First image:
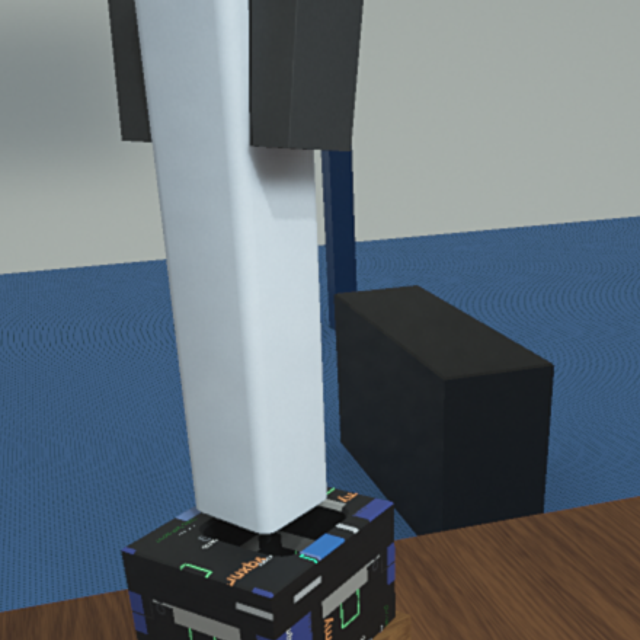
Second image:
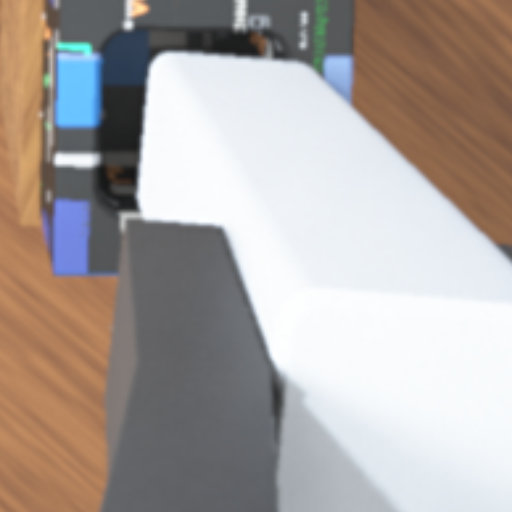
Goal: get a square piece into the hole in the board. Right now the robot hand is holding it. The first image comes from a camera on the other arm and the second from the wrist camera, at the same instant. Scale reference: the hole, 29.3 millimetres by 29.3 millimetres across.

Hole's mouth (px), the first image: (275, 520)
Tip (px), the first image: (262, 505)
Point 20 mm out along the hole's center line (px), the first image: (268, 449)
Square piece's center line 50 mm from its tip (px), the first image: (247, 316)
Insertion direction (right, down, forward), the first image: [0.03, 0.87, 0.49]
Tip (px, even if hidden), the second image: (227, 139)
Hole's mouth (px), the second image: (193, 125)
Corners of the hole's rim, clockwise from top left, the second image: (102, 31), (289, 33), (282, 217), (97, 215)
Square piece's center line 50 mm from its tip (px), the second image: (283, 230)
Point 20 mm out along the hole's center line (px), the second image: (214, 158)
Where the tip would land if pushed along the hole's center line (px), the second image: (224, 134)
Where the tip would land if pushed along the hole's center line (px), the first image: (263, 514)
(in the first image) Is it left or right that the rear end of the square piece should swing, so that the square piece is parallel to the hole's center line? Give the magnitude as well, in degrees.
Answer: Left, 1 deg
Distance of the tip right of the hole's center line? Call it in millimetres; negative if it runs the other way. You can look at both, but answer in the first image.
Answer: -2.9
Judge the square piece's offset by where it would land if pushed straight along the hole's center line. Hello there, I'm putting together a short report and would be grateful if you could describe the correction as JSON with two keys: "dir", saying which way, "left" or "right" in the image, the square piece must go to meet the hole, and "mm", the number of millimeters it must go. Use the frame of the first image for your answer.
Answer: {"dir": "right", "mm": 2.9}
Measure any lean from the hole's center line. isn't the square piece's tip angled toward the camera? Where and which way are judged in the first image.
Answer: no
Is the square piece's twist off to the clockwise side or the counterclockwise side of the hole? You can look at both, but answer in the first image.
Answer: clockwise
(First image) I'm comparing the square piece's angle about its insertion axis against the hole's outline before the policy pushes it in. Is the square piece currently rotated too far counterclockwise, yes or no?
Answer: No.
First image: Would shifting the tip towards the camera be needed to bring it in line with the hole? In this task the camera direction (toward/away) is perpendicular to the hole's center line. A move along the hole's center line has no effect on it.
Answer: Yes
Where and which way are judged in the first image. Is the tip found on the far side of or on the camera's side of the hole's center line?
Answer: Far side
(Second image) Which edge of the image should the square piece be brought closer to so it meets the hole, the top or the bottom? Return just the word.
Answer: top
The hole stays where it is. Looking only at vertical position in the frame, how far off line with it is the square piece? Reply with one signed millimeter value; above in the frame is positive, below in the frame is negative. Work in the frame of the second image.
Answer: -1.6 mm
